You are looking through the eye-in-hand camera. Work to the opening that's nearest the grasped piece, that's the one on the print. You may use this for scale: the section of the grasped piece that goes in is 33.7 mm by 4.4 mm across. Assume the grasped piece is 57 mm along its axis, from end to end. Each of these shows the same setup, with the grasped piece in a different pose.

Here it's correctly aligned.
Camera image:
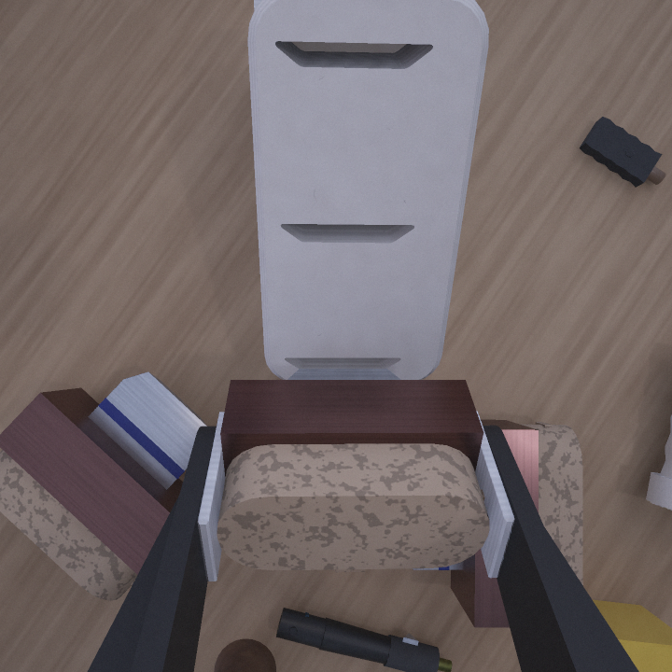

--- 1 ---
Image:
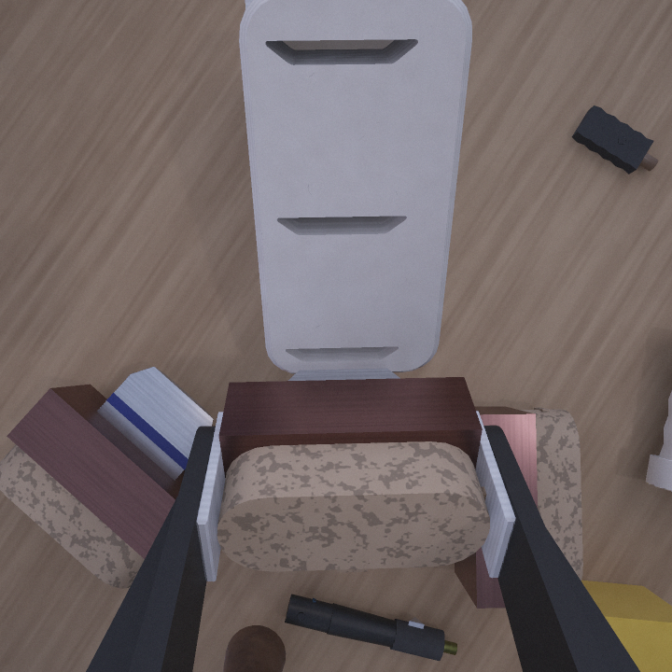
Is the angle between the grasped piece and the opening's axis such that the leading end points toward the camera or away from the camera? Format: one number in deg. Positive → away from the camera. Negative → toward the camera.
0
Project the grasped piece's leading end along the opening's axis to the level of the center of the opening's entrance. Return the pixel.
(342, 354)
